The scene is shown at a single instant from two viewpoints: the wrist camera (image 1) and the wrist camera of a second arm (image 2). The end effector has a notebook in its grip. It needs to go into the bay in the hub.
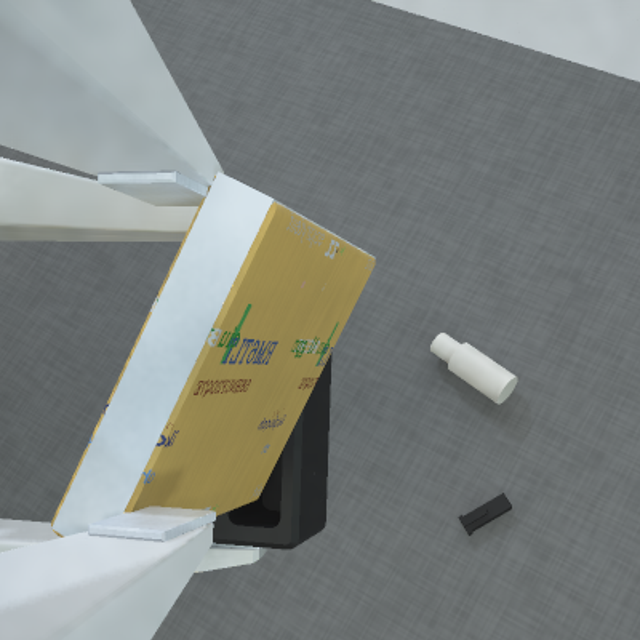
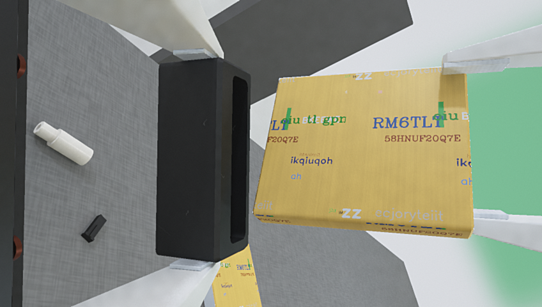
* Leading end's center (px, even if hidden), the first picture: (295, 371)
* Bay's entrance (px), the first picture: (258, 393)
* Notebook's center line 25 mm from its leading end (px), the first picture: (266, 371)
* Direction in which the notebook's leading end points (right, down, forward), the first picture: [0.25, -0.02, 0.97]
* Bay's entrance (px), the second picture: (239, 159)
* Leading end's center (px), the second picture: (270, 146)
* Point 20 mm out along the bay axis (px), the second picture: (278, 160)
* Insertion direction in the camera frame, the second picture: [-0.93, -0.01, 0.37]
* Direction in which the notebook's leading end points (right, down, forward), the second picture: [-0.93, -0.01, 0.37]
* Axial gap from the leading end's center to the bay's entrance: 10.3 mm
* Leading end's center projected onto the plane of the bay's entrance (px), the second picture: (252, 146)
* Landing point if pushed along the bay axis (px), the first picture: (305, 371)
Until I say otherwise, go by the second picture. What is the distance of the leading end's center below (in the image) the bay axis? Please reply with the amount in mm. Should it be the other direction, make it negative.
-6.5
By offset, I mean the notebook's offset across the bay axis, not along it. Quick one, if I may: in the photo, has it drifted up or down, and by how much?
Up, 6.5 mm
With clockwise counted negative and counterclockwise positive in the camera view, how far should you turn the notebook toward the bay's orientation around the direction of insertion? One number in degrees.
+25°
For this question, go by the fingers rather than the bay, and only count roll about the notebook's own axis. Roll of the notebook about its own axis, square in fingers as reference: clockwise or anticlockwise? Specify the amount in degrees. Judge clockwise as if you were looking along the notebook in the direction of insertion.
Clockwise, 25°
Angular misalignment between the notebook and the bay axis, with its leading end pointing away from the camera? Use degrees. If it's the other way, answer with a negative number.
0
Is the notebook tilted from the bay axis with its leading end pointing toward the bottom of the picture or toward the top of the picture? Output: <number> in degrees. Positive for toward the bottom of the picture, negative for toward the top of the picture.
0
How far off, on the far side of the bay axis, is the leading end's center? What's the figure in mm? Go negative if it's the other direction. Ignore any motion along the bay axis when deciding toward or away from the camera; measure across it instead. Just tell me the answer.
+14.4
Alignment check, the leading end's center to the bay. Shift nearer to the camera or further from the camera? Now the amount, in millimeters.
Nearer, 14.4 mm
